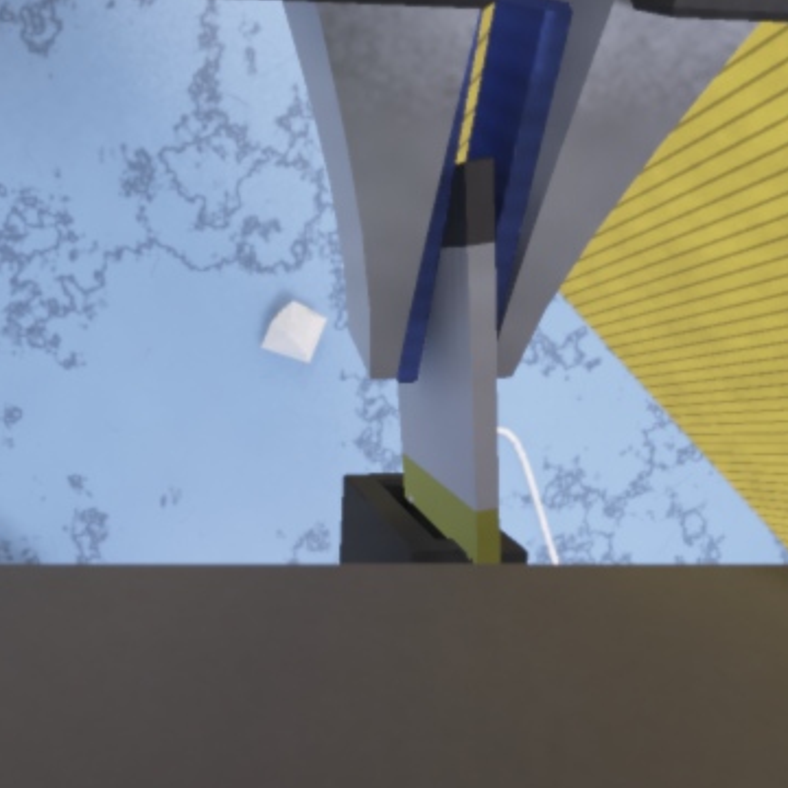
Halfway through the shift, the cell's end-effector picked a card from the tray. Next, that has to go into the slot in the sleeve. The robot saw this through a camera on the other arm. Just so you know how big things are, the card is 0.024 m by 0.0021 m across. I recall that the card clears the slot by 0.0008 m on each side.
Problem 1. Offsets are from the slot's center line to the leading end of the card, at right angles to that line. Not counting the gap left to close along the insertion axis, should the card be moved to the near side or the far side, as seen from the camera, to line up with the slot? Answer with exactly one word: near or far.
far
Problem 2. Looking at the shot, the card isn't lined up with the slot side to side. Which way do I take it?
Left
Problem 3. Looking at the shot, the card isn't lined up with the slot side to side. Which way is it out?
Right
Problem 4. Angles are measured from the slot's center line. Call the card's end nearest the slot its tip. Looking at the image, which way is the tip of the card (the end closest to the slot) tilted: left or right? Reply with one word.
right
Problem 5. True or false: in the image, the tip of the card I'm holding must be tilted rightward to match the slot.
False
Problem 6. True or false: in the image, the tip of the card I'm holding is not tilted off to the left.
True
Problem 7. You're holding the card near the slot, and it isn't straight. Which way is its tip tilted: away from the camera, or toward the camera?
away
